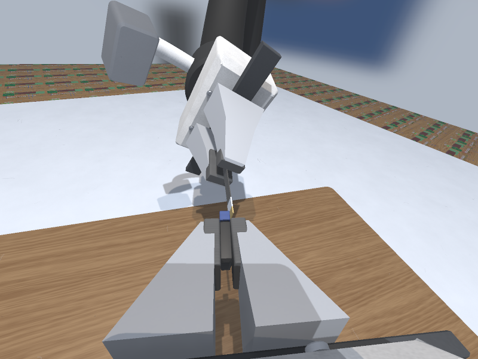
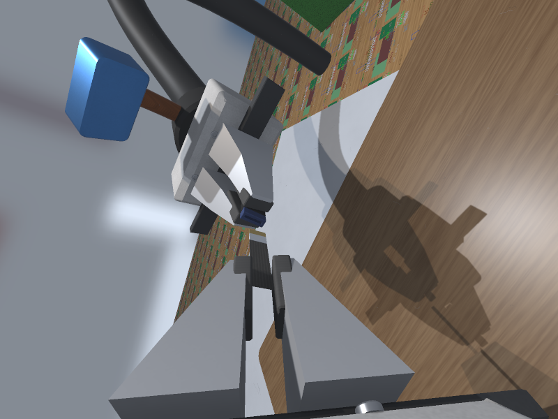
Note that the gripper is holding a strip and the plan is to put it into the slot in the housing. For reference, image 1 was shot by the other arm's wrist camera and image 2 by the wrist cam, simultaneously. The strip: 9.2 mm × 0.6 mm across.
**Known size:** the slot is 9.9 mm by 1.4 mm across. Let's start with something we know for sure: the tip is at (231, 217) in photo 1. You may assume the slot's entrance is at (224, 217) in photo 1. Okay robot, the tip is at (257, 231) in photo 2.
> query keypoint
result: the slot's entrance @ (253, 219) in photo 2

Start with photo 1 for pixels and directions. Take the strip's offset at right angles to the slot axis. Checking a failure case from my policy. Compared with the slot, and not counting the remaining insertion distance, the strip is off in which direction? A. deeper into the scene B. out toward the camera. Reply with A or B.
A
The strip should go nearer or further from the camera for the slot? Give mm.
Nearer, 4.8 mm.
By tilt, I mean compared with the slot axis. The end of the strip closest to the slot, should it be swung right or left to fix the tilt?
It should be swung left.
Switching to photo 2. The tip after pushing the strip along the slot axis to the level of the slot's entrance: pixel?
(257, 228)
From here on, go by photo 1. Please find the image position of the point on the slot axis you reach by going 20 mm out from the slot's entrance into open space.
(223, 186)
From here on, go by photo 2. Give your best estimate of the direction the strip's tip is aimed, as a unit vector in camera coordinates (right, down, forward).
[-0.13, -0.45, 0.88]
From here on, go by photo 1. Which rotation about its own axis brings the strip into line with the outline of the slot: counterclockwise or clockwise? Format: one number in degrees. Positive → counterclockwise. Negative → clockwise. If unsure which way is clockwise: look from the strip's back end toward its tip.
-9
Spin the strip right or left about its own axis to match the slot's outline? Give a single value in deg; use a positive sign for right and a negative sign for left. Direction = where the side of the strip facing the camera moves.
-9
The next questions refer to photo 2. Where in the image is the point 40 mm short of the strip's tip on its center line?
(262, 286)
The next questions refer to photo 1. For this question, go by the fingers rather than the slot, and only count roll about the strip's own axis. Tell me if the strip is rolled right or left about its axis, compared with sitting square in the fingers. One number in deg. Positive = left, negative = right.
19
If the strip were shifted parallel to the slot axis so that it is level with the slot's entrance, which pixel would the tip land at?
(231, 221)
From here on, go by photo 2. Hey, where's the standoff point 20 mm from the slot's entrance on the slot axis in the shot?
(253, 243)
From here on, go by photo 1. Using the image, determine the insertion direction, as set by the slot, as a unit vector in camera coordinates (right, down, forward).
[0.08, 0.77, -0.64]
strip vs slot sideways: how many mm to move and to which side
3.7 mm, left
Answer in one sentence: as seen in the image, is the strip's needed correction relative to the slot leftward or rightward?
Its needed correction is leftward.
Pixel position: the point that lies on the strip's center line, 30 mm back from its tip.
(225, 175)
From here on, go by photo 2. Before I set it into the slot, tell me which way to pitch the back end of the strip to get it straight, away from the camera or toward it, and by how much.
Away from the camera by 3°
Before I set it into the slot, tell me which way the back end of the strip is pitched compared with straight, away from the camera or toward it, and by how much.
Toward the camera by 3°
